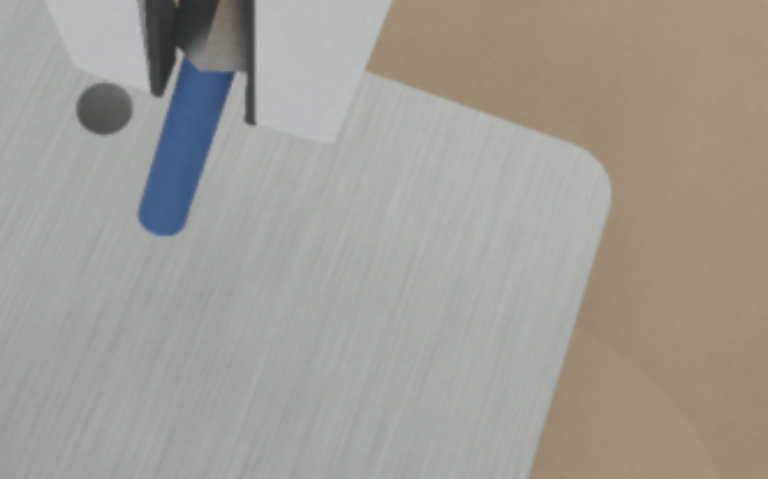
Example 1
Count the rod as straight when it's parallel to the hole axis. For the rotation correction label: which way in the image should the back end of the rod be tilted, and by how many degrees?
Left, 13°

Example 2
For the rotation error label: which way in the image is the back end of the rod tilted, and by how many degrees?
Right, 13°

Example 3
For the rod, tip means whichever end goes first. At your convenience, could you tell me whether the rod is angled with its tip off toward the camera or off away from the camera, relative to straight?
Toward

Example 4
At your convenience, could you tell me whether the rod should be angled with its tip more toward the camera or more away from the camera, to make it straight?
Away

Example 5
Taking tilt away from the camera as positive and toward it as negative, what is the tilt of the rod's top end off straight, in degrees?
+18°

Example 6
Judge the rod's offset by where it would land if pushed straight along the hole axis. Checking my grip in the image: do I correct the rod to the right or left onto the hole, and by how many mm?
Left, 4.4 mm

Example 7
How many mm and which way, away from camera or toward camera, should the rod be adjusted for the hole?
15.6 mm away from the camera.

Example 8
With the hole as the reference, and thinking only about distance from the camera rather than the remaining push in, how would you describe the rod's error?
Closer to the camera than the target
